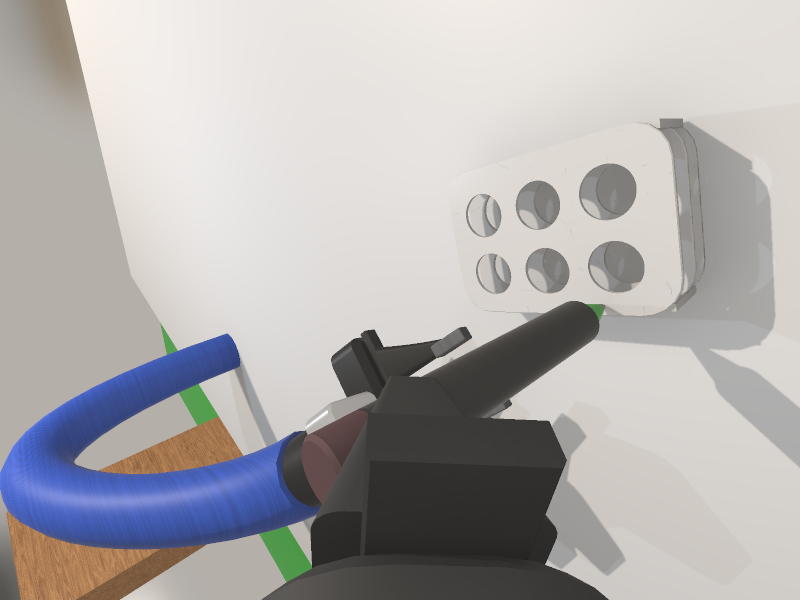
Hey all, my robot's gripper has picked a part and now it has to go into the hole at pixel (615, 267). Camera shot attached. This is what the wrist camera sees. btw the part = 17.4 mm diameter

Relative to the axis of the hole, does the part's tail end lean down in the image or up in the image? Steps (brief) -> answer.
Leading end at [603, 306]
50 mm back along its center line: [544, 341]
If it were straight, that would be at [543, 347]
The difference has a component of 5.6 px up in the image
At about 2.52 px/mm, that's 5.6 / 2.52 = 2.2 mm
Its tail end leans asin(2.2 / 50) = 3° that way, so its leading end points down in the image
So: Up

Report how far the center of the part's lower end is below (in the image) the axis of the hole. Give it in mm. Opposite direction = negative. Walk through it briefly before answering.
Leading end at [603, 306], hole at [615, 267]
Gap along the axis ≈ 0.2 mm
Pushed straight in, it lands at [603, 306]
Its miss has a component of 40.3 px down in the image
Scale that way ≈ 2.28 px/mm
Offset = 40.3 / 2.28 = 17.7 mm
So: 17.7
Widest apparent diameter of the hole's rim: 57 px
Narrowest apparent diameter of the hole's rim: 52 px
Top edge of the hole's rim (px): [620, 241]
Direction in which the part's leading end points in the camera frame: [0.73, -0.24, 0.64]
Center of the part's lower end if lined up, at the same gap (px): [614, 267]
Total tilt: 3°
